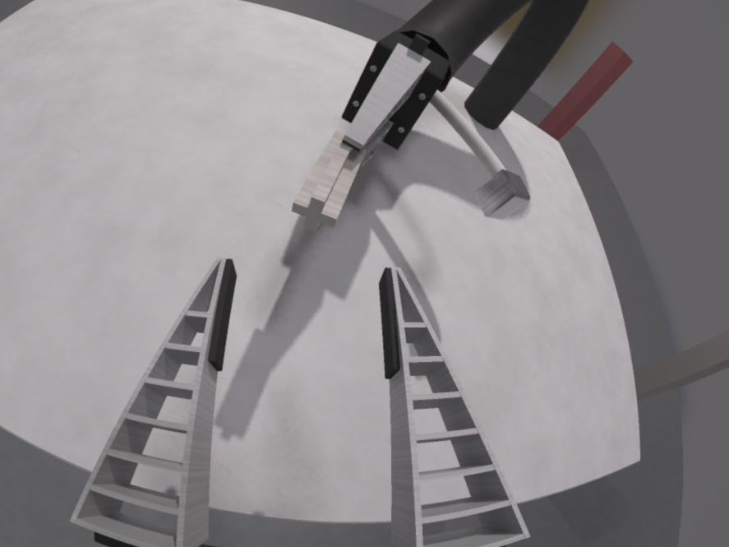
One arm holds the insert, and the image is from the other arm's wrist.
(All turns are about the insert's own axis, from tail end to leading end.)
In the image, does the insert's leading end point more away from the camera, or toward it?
toward
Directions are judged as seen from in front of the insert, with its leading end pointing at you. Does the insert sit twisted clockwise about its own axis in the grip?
no
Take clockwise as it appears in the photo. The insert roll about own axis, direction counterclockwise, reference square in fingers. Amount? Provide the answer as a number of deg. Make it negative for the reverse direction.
7
